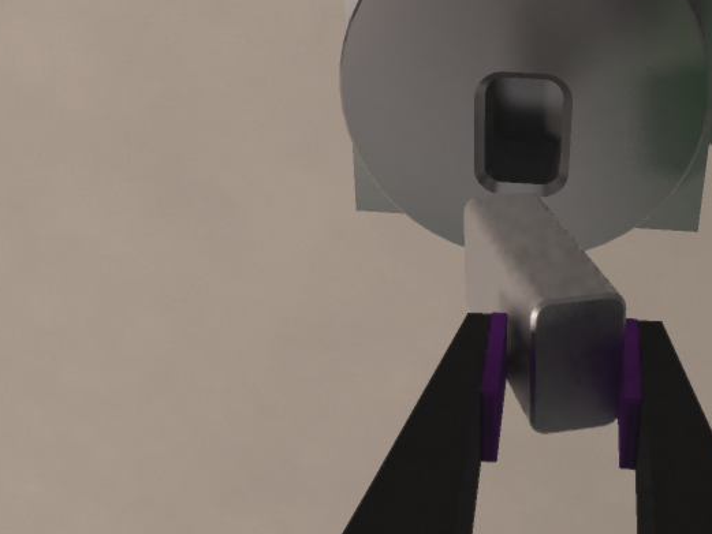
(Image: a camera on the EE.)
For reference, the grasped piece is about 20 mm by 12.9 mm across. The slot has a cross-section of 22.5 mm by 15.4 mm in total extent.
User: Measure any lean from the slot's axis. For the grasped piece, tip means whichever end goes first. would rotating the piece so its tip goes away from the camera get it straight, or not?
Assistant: no
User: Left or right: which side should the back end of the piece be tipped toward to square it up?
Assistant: Left
